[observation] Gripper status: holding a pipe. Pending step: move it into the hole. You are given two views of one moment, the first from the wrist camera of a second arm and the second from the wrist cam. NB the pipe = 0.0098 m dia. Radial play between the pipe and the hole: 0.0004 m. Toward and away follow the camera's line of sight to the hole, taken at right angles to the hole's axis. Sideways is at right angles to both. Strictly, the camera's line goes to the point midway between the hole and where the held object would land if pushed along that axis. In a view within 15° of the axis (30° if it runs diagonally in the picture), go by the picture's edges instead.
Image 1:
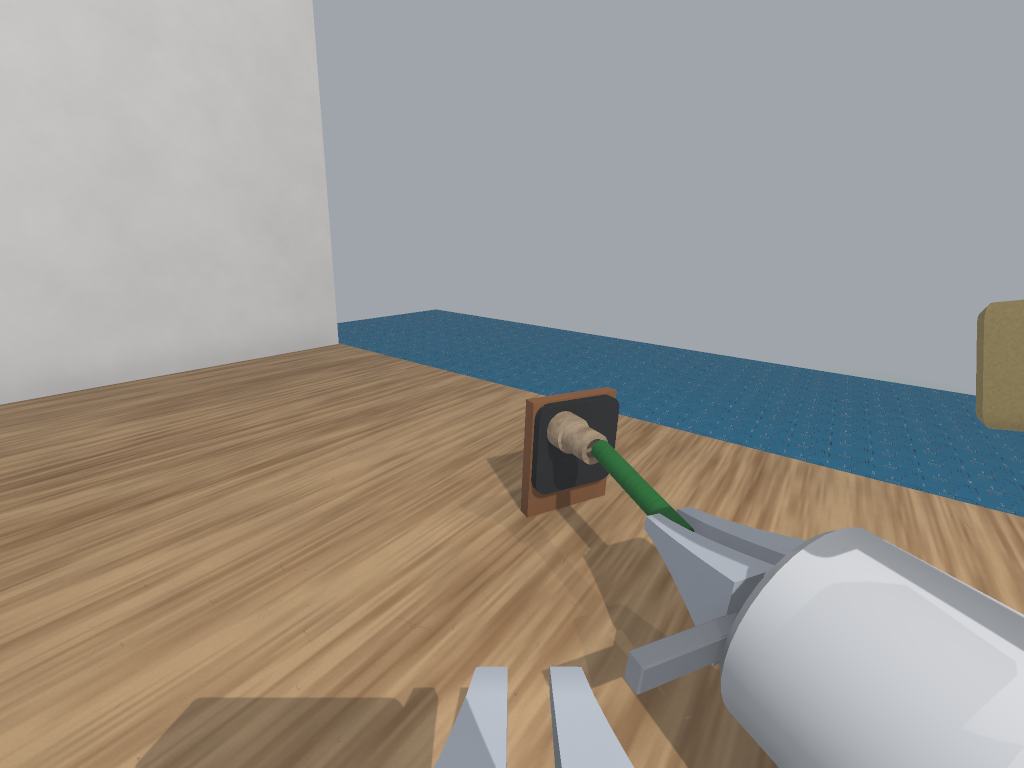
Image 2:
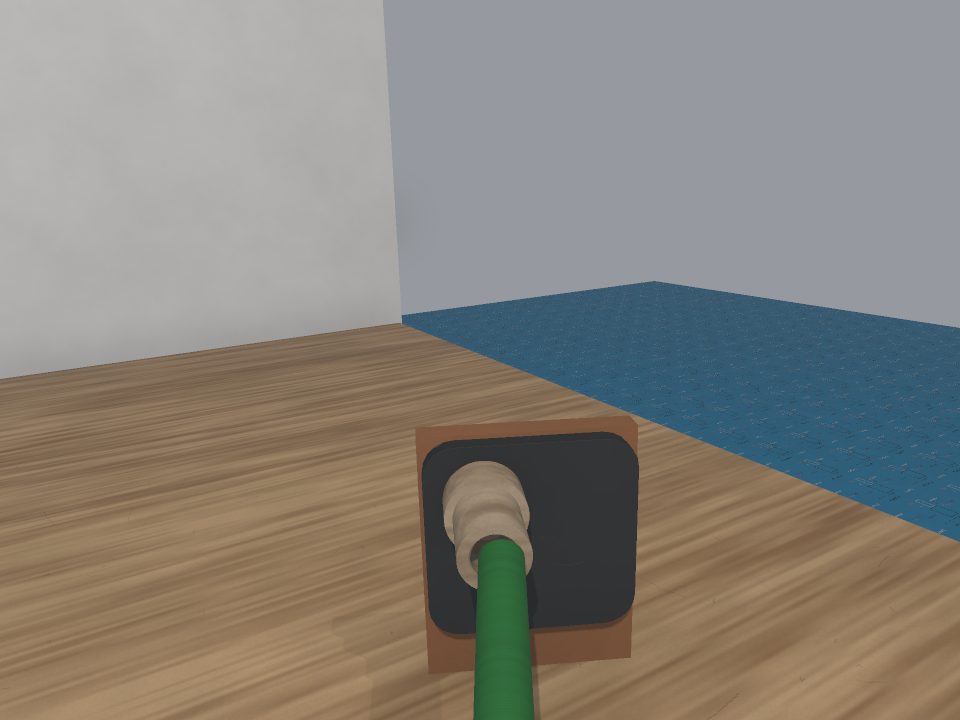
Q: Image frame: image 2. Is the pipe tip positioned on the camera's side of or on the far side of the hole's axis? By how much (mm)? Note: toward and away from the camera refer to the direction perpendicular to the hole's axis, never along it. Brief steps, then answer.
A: Image 2: tip at [501, 558], hole at [494, 558]
Image 1: tip at [599, 448], hole at [595, 449]
Let g be the gap along the axis, d the offset away from image 2's camera, and s the offset to the right in image 2
s ≈ 1.4 mm
In image 2 it looks 0.3 mm out along the axis: 0.52 g + 0.85 d - 0.01 s = 0.3
In image 1 it looks -1.6 mm across the axis (down is positive): 0.72 d - 0.7 s = -1.6
Solving: g = 2.0 mm, d = -0.9 mm
Answer: camera's side, 0.9 mm
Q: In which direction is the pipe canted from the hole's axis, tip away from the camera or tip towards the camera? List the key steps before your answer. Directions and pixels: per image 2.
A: If it were straight, the pipe would be seen about 31° from end-on
It's seen about 40° from end-on
Its tail end leans 40 - 31 = 9° away from the camera, so its tip points towards the camera
Answer: towards
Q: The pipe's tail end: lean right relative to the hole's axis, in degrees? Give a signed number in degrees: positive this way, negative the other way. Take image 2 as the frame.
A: -7
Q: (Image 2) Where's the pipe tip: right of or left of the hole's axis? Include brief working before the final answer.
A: Tip at [501, 558], hole at [494, 558]
Gap along the axis ≈ 2.0 mm
Pushed straight in, it lands at [500, 553]
Its miss has a component of 6.5 px right
Scale that way ≈ 4.71 px/mm
Offset = 6.5 / 4.71 = 1.4 mm
Answer: right
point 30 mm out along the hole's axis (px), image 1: [637, 476]
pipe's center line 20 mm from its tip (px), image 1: [622, 472]
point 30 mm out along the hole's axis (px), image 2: [513, 651]
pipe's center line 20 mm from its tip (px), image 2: [502, 632]
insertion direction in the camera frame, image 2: [-0.08, -0.25, 0.96]
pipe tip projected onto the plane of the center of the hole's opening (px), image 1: [597, 446]
